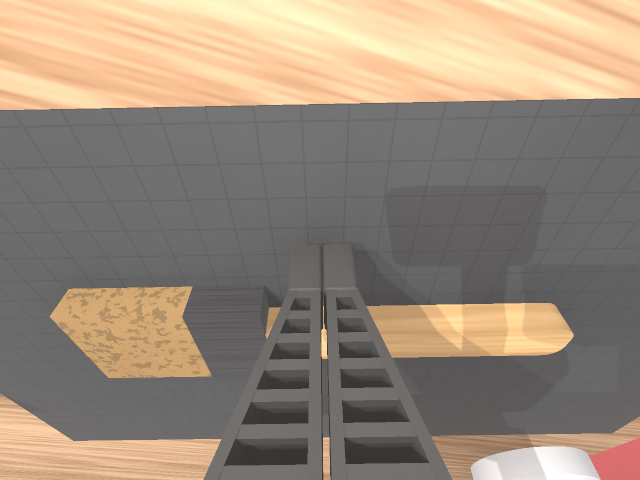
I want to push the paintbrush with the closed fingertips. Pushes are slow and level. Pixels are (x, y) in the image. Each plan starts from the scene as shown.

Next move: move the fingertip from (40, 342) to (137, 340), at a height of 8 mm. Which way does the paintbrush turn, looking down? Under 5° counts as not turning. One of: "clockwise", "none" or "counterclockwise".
none

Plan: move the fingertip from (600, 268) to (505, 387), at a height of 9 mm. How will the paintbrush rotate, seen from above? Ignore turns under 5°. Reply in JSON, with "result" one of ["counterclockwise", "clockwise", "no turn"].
{"result": "clockwise"}

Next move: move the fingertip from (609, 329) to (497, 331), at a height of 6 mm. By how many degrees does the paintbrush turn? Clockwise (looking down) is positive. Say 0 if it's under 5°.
0

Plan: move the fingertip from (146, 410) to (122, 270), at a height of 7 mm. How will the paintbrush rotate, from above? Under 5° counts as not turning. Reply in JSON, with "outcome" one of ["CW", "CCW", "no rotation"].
{"outcome": "CW"}

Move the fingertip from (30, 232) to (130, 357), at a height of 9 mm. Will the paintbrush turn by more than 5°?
Yes.

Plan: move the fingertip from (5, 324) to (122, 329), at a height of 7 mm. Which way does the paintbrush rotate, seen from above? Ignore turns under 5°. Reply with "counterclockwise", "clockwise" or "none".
none

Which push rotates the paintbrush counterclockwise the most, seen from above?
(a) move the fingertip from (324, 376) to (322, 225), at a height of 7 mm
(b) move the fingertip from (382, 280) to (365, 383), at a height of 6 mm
(a)
